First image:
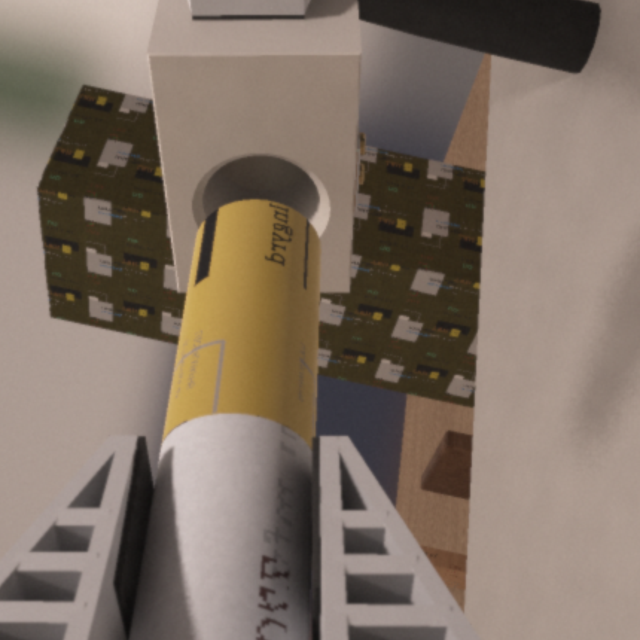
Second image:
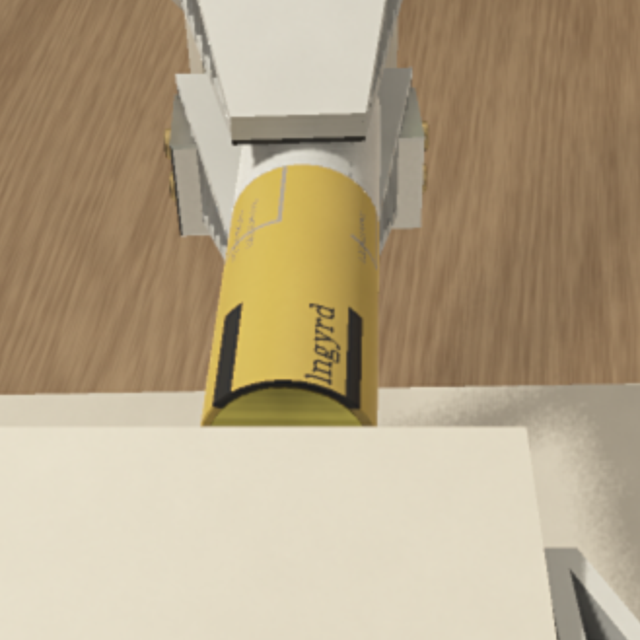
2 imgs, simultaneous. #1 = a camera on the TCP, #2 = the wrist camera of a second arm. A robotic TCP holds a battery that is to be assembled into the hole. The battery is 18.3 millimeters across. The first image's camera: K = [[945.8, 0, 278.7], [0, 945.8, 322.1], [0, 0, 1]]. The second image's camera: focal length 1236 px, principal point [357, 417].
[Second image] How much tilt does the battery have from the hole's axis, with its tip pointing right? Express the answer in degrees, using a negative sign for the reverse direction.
-1

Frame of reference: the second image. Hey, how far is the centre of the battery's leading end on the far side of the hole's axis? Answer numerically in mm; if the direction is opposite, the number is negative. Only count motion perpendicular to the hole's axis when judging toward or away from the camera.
0

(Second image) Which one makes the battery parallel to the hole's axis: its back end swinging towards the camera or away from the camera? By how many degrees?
away, 2°

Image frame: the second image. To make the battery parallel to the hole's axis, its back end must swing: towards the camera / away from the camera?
away
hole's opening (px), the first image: [261, 210]
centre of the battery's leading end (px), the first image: [258, 246]
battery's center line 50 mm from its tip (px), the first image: [228, 553]
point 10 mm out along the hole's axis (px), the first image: [258, 252]
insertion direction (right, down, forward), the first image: [0.02, -0.72, 0.70]
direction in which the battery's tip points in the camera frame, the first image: [0.05, -0.73, 0.68]
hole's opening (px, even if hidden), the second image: [317, 538]
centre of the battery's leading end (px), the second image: [288, 447]
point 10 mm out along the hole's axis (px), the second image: [319, 463]
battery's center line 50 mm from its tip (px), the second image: [309, 170]
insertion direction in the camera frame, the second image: [0.00, 0.68, -0.73]
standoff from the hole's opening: 13 mm
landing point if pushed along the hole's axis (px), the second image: [282, 539]
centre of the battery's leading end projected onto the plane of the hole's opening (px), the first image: [261, 193]
